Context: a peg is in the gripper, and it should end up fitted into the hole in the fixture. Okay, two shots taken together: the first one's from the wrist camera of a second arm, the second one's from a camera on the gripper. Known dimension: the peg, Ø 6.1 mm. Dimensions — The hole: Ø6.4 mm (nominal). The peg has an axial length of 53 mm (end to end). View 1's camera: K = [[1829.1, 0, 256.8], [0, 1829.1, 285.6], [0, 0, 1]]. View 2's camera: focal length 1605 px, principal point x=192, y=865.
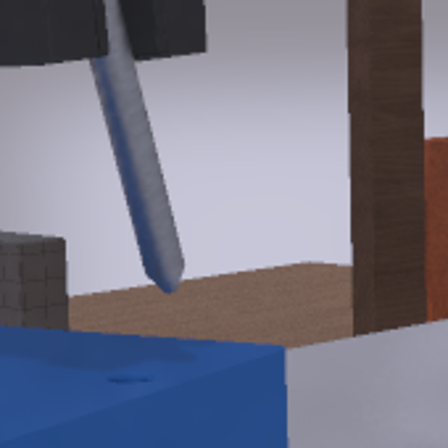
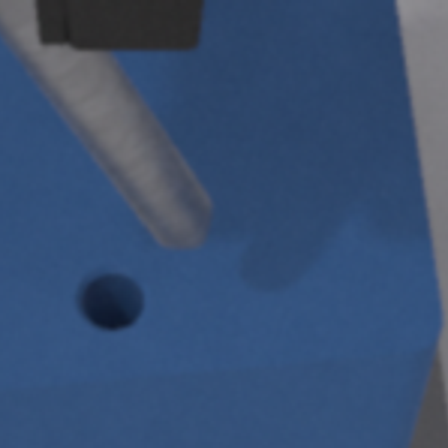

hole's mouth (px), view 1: x=131, y=378
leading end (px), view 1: x=170, y=289
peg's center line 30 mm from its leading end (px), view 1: x=122, y=103
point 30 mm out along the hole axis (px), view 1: x=123, y=171
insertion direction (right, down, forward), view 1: [0.03, 0.99, 0.13]
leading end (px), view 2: x=196, y=237
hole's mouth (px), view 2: x=112, y=298
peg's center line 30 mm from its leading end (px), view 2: x=50, y=35
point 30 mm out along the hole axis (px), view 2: x=95, y=93
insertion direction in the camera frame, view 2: [0.00, 0.22, 0.98]
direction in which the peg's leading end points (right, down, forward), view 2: [0.37, 0.16, 0.92]
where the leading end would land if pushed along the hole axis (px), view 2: x=196, y=309
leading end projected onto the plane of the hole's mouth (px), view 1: x=173, y=369

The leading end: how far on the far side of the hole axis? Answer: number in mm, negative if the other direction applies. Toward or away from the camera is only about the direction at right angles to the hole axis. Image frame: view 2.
-2

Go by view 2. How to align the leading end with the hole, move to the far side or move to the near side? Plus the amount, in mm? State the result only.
far side, 2 mm

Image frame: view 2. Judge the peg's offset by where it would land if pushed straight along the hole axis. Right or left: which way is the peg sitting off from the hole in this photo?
right

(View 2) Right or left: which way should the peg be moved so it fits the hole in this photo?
left

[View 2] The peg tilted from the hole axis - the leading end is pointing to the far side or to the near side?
far side

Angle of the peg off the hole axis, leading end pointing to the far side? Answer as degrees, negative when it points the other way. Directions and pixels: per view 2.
2

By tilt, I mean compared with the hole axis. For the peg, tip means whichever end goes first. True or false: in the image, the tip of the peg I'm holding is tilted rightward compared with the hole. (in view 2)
True

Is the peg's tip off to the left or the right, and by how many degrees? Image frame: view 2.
The right, 22°

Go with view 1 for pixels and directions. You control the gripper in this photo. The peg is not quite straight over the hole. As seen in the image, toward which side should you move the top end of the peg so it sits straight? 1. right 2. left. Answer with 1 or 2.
1

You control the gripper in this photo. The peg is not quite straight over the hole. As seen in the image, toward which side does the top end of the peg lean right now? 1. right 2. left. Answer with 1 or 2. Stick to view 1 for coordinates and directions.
2
